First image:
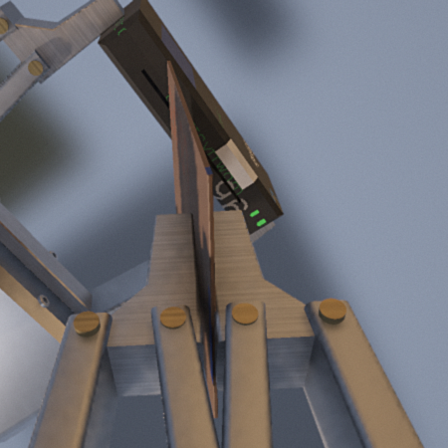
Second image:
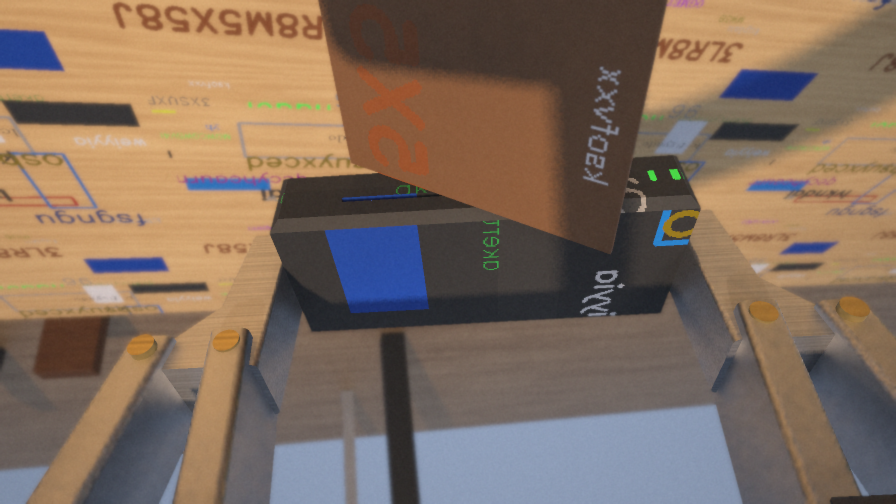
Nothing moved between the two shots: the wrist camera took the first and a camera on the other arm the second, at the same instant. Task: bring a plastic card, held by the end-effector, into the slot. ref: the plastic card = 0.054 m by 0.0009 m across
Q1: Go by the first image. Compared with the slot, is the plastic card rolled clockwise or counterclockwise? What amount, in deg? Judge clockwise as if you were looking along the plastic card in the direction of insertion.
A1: clockwise, 33°
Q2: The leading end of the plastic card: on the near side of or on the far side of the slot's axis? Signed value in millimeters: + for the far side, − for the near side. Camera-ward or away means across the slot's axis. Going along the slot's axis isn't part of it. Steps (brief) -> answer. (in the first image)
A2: The first image: leading end at (173, 149), slot at (194, 140)
The second image: leading end at (468, 203), slot at (480, 191)
Let g be the gap along the axis, d the offset away from the first image's camera, and s the offset to the right in the first image
s ≈ -6.8 mm
In the first image it looks 1.7 mm out along the axis: 0.36 g + 0.93 d + 0.05 s = 1.7
In the second image it looks -2.1 mm out along the axis: 0.74 g - 0.3 d + 0.6 s = -2.1
Solving: g = 3.1 mm, d = 1.0 mm
So: 1.0
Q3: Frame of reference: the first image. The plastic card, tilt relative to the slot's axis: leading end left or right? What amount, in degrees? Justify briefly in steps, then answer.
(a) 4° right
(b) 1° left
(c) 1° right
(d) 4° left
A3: Leading end at (173, 149)
50 mm back along its center line: (191, 222)
If it were straight, that would be at (178, 227)
The difference has a component of 13.8 px right
At about 4.22 px/mm, that's 13.8 / 4.22 = 3.3 mm
Its tail end leans asin(3.3 / 50) = 4° that way, so its leading end points left
So: d
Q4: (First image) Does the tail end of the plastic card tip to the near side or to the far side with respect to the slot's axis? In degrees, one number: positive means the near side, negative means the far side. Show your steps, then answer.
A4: Leading end at (173, 149)
50 mm back along its center line: (191, 222)
If it were straight, that would be at (178, 227)
The difference has a component of 3.8 px to the near side
At about 3.68 px/mm, that's 3.8 / 3.68 = 1.0 mm
Its tail end leans asin(1.0 / 50) = 1° that way, so its leading end points to the far side
So: 1
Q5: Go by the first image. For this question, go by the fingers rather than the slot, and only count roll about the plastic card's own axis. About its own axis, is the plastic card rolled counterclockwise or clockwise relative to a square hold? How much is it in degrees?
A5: 0°
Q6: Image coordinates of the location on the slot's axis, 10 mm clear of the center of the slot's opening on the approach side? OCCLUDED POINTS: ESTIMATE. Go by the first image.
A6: (196, 152)
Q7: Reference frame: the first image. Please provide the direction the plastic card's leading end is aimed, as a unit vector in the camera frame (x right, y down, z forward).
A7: [-0.07, -0.50, 0.86]
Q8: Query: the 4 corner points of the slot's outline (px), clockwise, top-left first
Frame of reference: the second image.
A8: (347, 197), (614, 181), (615, 185), (346, 201)
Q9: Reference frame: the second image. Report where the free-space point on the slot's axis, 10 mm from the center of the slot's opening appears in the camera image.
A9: (479, 150)
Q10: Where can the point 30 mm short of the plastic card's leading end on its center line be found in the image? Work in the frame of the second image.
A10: (464, 44)
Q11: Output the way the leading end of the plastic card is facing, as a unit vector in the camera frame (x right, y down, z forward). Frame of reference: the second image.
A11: [0.04, 0.71, 0.70]
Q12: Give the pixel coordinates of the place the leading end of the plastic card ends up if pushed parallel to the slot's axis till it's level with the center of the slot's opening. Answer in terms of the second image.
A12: (468, 215)
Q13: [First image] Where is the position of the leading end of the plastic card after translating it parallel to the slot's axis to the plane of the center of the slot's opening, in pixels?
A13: (173, 145)
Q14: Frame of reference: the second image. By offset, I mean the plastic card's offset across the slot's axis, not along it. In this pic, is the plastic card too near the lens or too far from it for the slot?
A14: Too near
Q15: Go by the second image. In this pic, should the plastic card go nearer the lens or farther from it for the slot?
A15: Farther
